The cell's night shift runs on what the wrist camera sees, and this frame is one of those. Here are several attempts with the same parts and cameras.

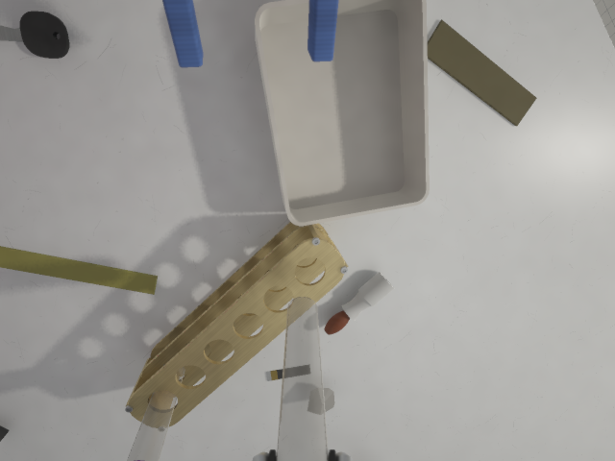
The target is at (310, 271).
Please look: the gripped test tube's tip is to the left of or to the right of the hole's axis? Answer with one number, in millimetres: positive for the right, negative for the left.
-11
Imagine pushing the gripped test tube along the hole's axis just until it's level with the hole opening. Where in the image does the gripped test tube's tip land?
(296, 285)
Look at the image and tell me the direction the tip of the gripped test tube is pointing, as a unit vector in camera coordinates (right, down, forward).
[0.00, -0.35, 0.94]
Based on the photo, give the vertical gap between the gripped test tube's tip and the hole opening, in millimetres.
28 mm

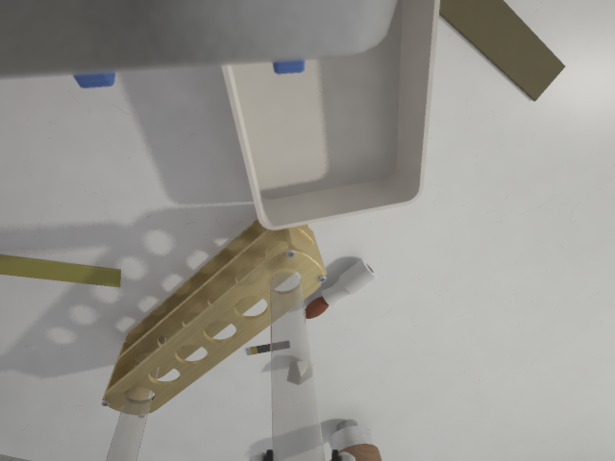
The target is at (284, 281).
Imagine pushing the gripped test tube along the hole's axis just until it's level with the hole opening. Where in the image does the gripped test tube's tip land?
(283, 270)
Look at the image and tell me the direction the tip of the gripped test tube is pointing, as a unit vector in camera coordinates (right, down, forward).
[-0.10, -0.54, 0.84]
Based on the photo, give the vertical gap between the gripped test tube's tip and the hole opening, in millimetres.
11 mm

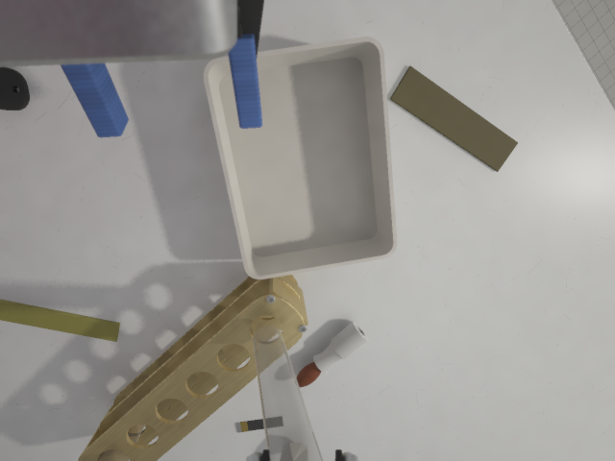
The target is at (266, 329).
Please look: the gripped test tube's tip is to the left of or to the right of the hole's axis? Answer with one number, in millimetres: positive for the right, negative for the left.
1
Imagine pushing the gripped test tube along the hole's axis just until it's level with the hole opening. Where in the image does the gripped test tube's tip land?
(267, 329)
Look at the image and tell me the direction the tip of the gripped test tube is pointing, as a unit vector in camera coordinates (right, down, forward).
[-0.21, -0.14, 0.97]
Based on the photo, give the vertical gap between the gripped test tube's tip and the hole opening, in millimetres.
9 mm

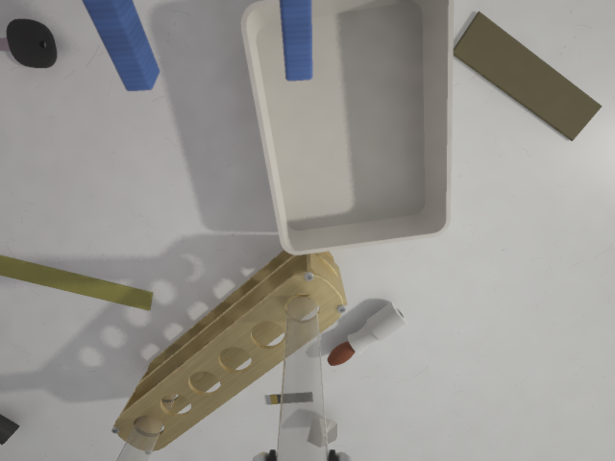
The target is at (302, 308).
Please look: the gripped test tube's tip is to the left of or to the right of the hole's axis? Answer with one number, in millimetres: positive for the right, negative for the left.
0
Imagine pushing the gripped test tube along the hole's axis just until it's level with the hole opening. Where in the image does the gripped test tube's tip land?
(302, 308)
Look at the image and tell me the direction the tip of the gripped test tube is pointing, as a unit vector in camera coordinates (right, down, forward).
[0.00, -0.35, 0.94]
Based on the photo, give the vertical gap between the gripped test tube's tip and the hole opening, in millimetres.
0 mm

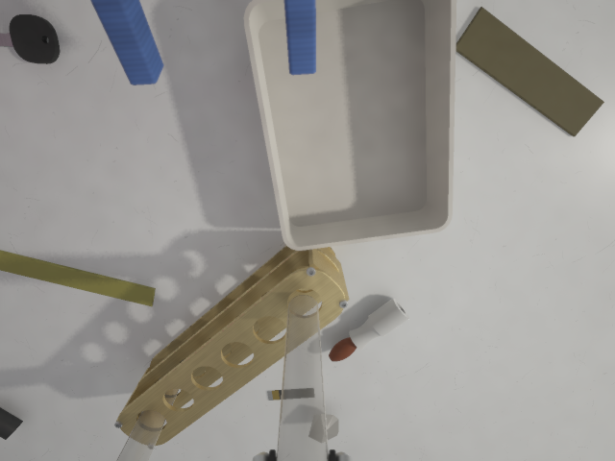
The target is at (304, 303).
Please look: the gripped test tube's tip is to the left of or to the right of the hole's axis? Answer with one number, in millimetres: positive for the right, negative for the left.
-1
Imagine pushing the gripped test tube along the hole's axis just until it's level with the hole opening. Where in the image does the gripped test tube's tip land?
(303, 304)
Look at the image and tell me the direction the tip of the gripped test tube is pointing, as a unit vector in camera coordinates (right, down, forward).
[0.00, -0.37, 0.93]
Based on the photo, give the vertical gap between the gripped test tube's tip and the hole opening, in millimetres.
2 mm

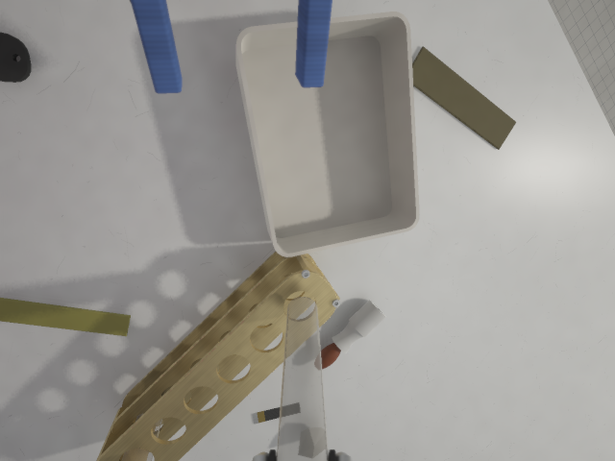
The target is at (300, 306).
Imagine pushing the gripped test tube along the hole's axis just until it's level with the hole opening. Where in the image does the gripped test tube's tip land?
(299, 301)
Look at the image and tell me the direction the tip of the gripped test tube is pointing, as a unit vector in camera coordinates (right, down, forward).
[0.00, -0.35, 0.94]
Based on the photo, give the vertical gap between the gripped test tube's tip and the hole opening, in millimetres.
9 mm

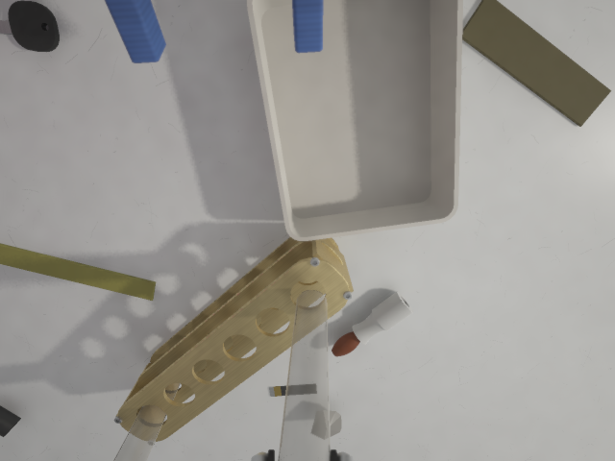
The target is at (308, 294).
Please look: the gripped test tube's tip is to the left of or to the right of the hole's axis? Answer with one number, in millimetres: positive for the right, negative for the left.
2
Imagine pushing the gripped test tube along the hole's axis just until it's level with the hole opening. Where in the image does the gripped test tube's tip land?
(311, 300)
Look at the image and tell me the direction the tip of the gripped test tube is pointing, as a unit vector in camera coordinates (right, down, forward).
[0.05, -0.40, 0.91]
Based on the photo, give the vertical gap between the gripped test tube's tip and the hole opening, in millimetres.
1 mm

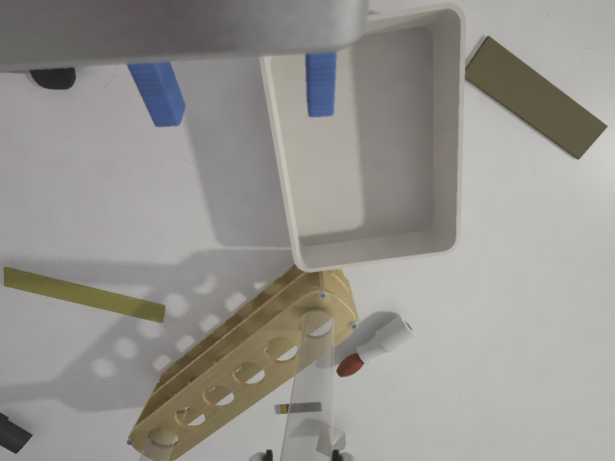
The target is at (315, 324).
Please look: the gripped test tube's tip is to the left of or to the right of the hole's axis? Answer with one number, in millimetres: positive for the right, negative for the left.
2
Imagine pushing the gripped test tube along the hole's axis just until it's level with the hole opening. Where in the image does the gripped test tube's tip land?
(318, 319)
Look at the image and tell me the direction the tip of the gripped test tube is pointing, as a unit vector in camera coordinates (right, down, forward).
[0.10, -0.26, 0.96]
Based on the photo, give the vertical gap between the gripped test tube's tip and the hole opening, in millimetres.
1 mm
